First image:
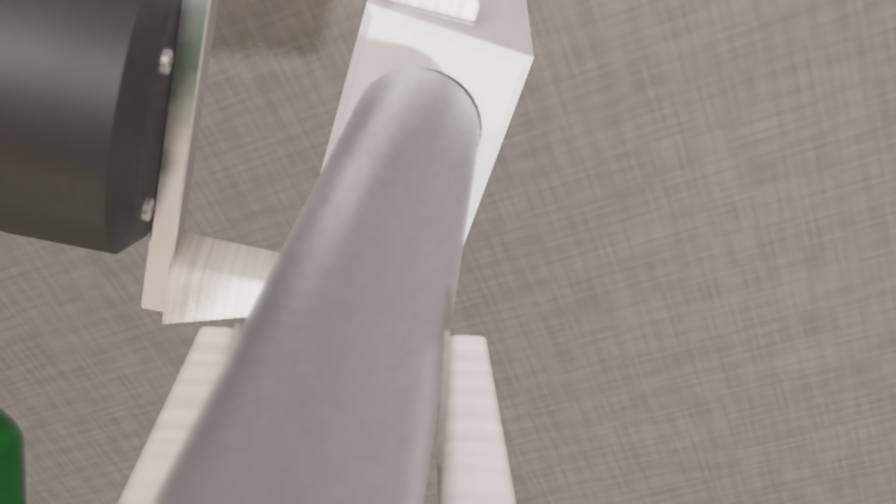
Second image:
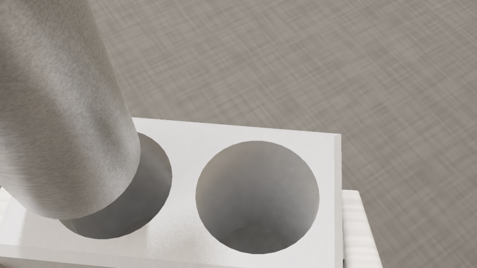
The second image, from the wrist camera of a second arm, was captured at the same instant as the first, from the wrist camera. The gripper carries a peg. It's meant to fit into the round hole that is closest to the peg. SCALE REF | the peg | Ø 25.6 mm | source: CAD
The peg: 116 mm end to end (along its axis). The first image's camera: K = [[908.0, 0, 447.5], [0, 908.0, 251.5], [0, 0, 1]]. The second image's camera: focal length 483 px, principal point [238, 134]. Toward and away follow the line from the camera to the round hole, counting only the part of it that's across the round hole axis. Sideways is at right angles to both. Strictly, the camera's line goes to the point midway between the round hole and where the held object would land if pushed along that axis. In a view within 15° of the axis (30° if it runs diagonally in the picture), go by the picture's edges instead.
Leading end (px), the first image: [415, 130]
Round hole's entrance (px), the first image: [420, 127]
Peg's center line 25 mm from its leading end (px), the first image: [398, 182]
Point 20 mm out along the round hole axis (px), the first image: [413, 165]
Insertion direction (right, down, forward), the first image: [0.04, -0.49, 0.87]
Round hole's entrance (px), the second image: [111, 180]
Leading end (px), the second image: [74, 156]
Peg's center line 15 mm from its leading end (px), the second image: [47, 115]
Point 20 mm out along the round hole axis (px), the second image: [85, 131]
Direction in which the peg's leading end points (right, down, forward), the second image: [0.00, 0.49, 0.87]
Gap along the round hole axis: 12 mm
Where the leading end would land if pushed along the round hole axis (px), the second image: [91, 184]
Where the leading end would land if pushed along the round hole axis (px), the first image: [420, 108]
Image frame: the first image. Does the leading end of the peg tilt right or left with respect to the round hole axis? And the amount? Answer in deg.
2.6 deg right
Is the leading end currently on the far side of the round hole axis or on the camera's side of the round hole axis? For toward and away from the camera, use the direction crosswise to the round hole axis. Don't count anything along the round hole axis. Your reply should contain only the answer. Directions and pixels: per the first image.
Camera's side
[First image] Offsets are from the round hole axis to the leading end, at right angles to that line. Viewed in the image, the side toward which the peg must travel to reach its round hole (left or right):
Right
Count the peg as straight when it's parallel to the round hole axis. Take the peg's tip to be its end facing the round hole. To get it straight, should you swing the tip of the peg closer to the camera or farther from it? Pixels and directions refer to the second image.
closer
